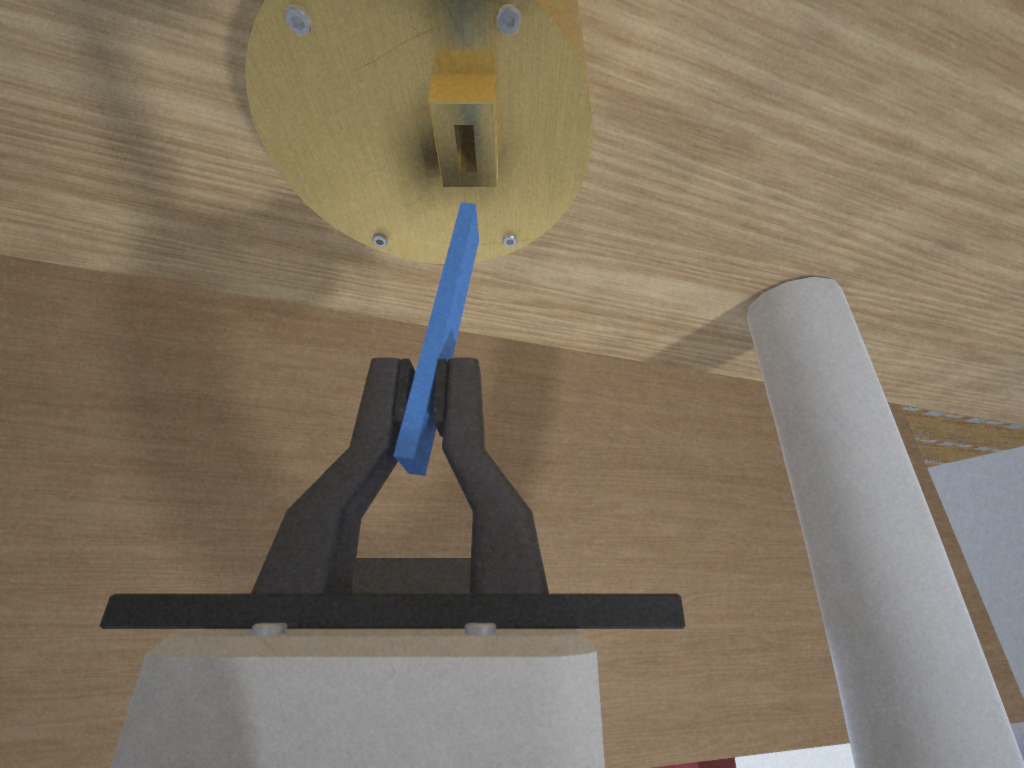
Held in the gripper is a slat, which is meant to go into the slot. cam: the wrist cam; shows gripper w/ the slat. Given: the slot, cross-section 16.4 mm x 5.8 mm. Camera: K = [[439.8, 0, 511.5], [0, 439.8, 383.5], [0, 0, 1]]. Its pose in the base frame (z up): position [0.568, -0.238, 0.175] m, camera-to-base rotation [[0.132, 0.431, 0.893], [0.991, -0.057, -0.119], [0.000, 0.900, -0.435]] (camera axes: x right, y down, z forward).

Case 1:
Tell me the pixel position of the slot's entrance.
[466, 149]
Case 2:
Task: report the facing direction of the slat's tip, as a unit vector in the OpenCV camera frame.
[0.14, -0.89, 0.43]
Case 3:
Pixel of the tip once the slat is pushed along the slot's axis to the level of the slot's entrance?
[472, 179]
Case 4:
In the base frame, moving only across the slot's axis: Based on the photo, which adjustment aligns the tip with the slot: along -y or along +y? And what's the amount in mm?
0.2 mm +y
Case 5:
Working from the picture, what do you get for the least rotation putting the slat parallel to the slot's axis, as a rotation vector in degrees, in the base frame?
[-8, 1, 0]
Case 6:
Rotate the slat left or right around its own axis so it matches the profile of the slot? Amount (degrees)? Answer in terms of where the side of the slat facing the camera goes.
0°
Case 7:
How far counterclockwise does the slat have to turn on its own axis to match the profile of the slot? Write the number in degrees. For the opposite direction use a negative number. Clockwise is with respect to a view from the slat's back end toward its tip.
0
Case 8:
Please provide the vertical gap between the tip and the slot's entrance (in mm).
19.7
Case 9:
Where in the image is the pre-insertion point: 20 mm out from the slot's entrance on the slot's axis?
[463, 194]
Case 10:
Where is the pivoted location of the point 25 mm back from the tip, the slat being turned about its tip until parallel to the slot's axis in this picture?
[467, 284]
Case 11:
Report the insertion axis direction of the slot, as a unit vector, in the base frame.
[0.00, 0.00, -1.00]
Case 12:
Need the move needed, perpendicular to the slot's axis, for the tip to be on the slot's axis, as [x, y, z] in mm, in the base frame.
[-11.0, 0.2, 0.0]
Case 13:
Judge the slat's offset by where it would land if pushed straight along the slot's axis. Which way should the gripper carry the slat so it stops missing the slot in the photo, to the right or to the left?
It should carry it to the left.
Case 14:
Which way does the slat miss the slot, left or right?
right
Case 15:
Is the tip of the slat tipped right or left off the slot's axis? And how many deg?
8° right
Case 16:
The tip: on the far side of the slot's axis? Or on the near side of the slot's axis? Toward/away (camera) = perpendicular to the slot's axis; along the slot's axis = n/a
far side
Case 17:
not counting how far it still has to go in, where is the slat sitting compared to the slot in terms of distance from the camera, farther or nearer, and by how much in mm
farther, 10.6 mm
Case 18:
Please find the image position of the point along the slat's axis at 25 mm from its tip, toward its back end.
[455, 283]
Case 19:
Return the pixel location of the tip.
[470, 221]
